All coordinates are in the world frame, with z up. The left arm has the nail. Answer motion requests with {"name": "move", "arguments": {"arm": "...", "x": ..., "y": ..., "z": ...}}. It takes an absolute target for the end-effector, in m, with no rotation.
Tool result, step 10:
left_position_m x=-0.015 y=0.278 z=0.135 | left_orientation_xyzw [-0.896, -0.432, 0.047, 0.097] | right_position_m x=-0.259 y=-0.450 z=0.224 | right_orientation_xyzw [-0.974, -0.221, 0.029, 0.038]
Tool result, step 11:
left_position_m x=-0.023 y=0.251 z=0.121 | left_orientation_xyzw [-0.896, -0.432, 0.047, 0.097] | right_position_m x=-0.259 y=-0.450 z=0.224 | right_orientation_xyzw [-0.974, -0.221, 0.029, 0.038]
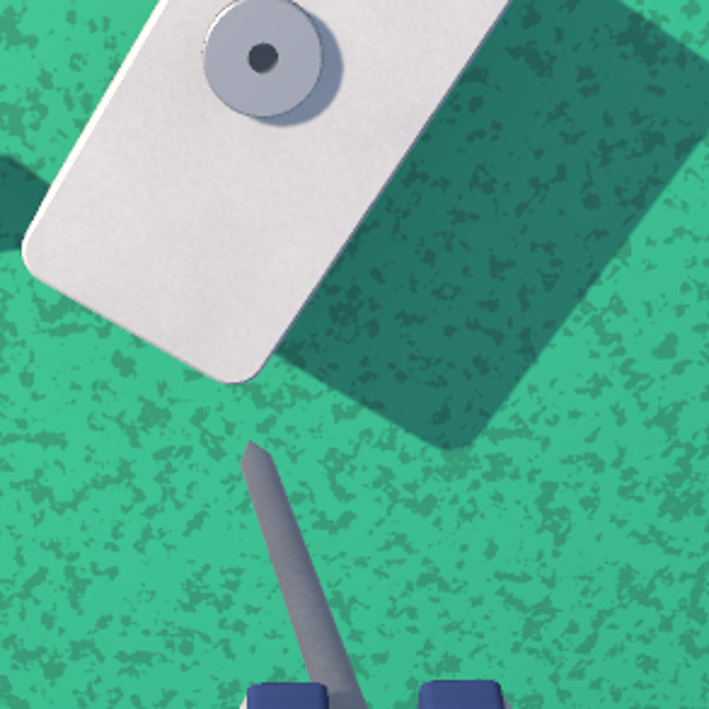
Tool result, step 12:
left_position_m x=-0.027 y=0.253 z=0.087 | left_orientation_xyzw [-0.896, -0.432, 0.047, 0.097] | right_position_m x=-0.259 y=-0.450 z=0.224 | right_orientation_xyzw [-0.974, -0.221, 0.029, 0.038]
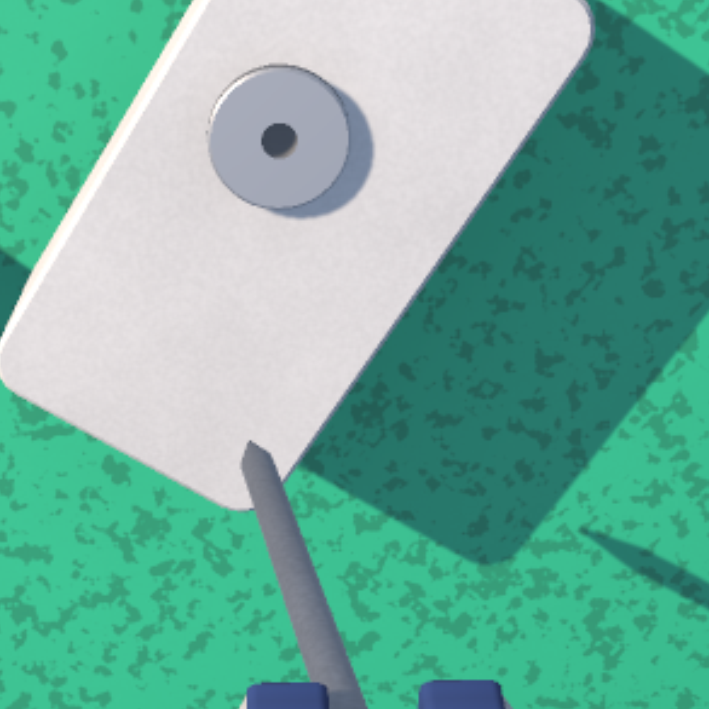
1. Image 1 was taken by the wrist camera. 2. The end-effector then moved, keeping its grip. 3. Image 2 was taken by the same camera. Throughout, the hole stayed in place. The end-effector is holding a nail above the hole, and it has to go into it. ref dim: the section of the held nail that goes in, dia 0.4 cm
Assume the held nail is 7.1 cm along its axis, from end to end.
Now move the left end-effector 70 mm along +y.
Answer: {"name": "move", "arguments": {"arm": "left", "x": -0.027, "y": 0.323, "z": 0.087}}

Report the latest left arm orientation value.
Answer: [-0.896, -0.432, 0.047, 0.097]
